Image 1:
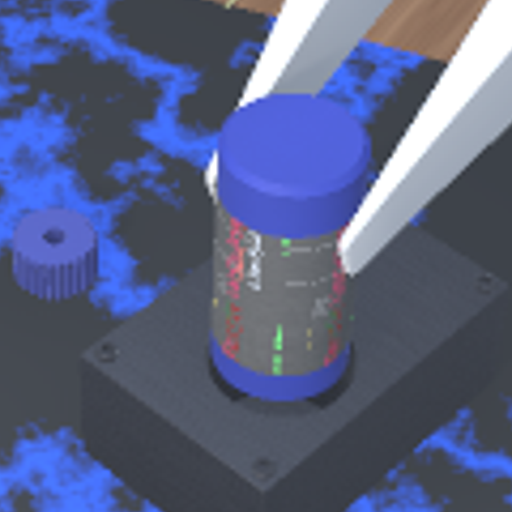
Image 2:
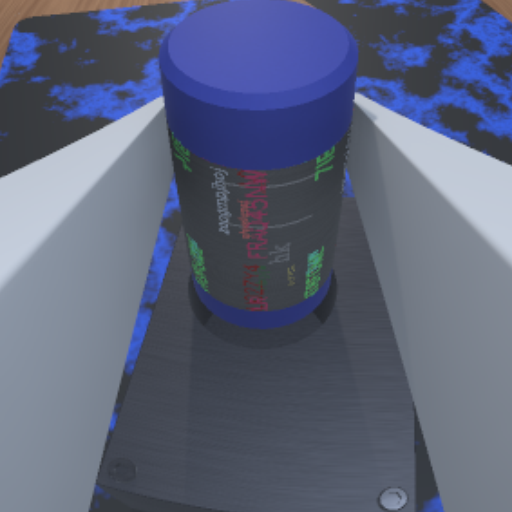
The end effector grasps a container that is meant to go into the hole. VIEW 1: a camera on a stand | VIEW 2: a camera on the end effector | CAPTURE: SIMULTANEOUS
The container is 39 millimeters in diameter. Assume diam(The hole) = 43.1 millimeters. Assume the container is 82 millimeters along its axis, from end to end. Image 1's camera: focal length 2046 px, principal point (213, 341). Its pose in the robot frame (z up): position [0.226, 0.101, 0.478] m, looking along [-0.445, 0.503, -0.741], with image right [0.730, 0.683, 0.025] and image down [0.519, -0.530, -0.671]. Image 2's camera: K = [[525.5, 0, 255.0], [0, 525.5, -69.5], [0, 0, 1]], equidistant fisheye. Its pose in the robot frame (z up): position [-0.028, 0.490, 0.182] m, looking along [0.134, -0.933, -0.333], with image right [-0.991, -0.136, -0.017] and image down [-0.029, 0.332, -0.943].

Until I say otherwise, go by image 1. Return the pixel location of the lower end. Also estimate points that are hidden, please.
(279, 353)
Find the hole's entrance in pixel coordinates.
(281, 358)
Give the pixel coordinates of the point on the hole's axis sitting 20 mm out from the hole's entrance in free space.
(285, 311)
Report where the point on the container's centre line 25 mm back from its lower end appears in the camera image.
(283, 292)
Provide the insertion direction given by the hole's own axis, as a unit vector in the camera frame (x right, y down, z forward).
[-0.03, 0.67, 0.74]
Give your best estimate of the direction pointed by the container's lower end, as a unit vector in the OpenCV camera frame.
[-0.02, 0.67, 0.74]
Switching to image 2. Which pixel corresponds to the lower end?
(262, 275)
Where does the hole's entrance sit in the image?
(262, 286)
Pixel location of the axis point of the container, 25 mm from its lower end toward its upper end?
(261, 223)
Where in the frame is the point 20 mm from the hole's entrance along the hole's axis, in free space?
(261, 248)
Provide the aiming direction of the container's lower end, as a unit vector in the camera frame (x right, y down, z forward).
[0.02, 0.94, 0.33]
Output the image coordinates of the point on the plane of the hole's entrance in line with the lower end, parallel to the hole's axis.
(262, 281)
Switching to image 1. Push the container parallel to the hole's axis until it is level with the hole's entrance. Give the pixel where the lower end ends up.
(278, 362)
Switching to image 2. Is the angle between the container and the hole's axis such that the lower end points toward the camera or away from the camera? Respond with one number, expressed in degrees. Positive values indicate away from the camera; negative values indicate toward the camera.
0
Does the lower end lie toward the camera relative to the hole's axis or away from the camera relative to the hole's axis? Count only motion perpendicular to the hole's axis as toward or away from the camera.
away
